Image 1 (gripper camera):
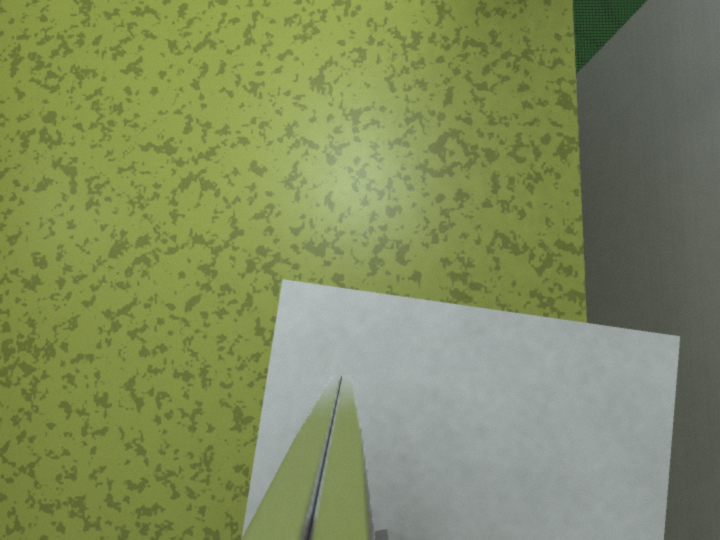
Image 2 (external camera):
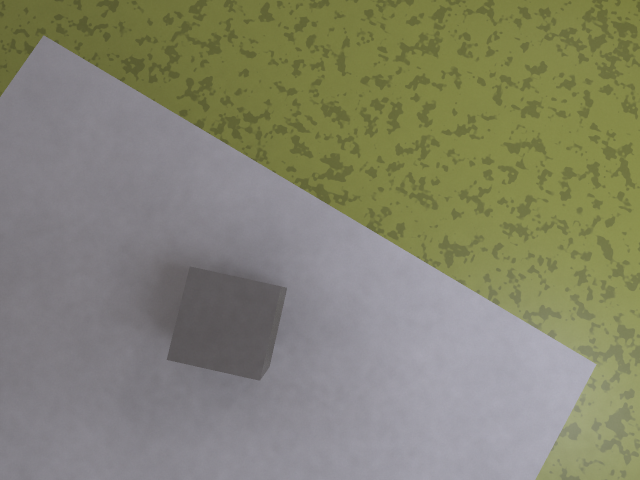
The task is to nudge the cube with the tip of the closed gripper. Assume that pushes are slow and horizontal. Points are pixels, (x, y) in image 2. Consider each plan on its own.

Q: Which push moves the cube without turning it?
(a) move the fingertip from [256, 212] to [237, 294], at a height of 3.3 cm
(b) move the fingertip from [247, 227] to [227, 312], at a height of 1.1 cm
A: (a)

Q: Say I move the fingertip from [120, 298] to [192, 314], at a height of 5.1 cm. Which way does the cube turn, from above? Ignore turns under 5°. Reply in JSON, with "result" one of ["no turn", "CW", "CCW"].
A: {"result": "no turn"}

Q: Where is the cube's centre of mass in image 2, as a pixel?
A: [232, 320]

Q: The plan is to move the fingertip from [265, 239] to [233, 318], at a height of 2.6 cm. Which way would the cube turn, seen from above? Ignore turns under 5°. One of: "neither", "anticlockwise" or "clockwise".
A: neither

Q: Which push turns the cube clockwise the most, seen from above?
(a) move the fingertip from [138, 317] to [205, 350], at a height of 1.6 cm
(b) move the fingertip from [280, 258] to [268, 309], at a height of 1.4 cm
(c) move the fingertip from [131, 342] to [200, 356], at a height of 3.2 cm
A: (b)

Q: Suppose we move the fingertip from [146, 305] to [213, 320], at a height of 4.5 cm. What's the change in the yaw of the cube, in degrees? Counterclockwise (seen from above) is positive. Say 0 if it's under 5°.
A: 0
